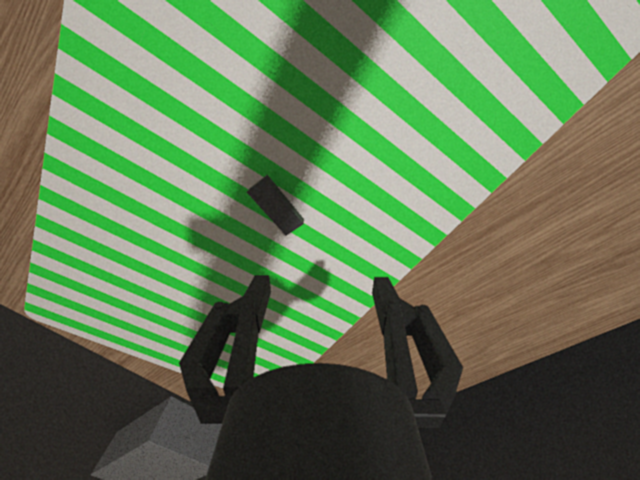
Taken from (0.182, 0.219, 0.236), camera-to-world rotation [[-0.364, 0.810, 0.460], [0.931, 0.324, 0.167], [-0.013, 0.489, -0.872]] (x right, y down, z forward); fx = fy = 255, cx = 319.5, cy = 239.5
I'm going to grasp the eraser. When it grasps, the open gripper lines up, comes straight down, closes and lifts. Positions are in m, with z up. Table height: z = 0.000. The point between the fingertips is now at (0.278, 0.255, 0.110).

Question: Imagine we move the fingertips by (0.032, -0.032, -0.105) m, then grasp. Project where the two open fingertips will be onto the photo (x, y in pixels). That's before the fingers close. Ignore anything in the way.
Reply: (250, 232) and (313, 233)

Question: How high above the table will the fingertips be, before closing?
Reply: 0.005 m

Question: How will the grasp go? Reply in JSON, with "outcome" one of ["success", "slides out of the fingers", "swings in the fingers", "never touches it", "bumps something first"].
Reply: {"outcome": "slides out of the fingers"}

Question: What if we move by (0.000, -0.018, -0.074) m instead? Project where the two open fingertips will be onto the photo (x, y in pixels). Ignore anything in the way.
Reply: (266, 223) and (340, 224)

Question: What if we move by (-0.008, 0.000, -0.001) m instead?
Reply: (274, 273) and (378, 275)

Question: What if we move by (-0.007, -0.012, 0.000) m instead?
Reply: (254, 270) and (360, 271)

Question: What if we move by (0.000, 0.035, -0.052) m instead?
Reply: (322, 256) and (399, 257)

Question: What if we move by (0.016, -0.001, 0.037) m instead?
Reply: (247, 349) and (368, 351)

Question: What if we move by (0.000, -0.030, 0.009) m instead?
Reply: (216, 278) and (327, 280)

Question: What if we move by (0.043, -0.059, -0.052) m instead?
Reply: (200, 261) and (276, 262)

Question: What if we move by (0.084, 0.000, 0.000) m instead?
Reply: (240, 362) and (322, 364)
